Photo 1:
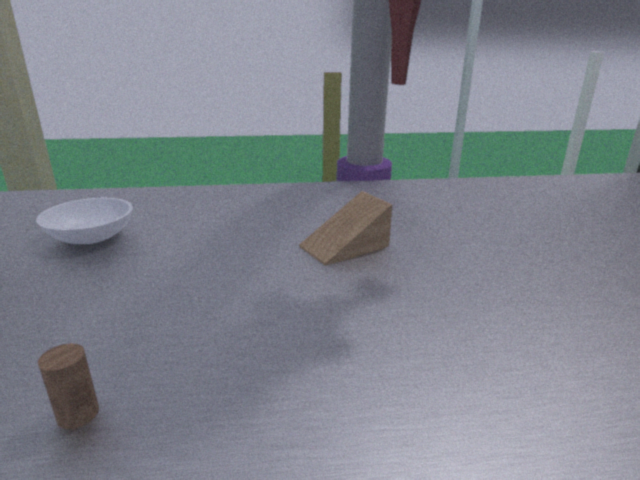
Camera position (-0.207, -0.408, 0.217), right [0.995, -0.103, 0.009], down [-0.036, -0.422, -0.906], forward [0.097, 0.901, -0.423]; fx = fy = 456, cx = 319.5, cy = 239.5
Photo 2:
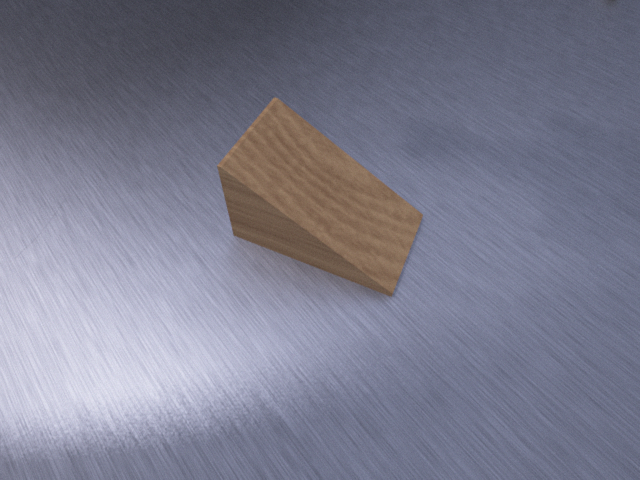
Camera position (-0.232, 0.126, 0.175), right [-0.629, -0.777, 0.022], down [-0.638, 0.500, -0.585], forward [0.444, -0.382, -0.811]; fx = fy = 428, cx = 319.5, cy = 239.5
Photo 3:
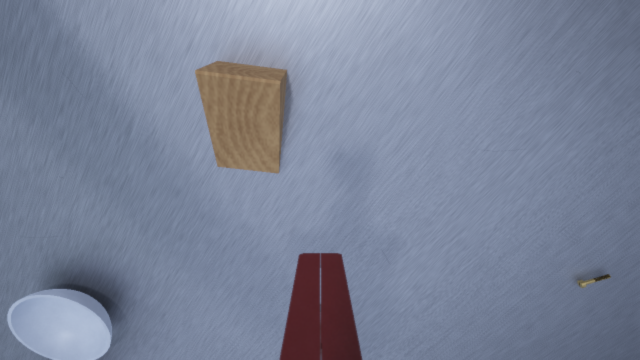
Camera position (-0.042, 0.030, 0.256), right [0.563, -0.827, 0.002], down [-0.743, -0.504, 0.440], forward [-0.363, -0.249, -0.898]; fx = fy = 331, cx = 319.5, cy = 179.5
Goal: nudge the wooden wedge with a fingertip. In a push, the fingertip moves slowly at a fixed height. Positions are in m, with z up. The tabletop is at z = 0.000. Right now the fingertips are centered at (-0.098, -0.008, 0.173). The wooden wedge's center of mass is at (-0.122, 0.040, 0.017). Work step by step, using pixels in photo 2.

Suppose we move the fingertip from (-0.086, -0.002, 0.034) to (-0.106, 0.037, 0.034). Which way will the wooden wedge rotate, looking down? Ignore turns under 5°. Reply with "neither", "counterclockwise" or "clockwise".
Center of mass: (308, 197)
Path: (328, 100) to (292, 152)
Looking along the push, its line passes 0.013 m right of the center of mass.
Pushing on the right turns it counterclockwise.
Answer: counterclockwise
